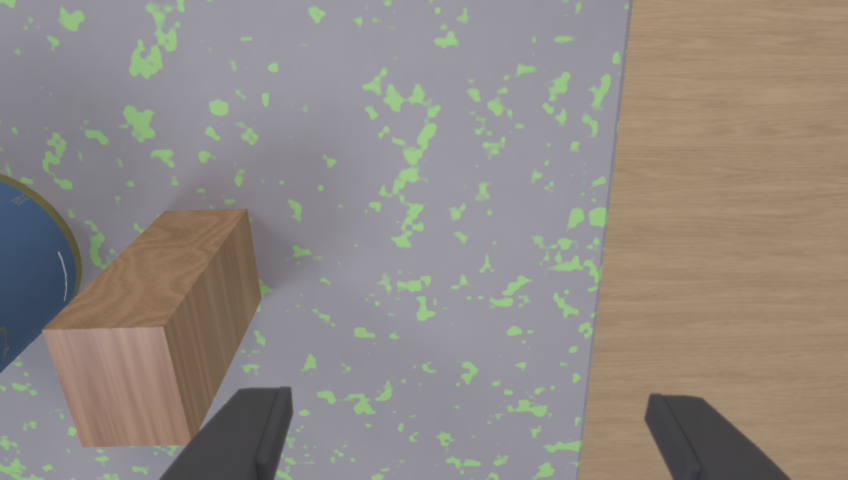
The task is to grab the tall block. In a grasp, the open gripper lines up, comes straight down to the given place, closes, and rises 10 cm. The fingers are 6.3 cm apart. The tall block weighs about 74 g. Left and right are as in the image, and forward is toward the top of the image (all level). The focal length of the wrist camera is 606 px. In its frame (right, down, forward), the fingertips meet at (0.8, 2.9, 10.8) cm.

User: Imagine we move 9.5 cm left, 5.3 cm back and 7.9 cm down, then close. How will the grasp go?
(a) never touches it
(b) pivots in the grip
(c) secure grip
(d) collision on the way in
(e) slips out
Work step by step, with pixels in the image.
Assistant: Open fingertips: (67, 369) and (257, 372)
Their height above the table: 6.3 cm
Way in: clear.
The fingers overlap it by 2.4 cm from their tips.
Width at the pads: 3.3 cm
Once gripped, the pads press on it head-on.
Weight: about 74 g
Center of mass: (176, 311), 1.1 cm horizontally from the middle of where it's gripped
The pads can hold that.
Answer: c
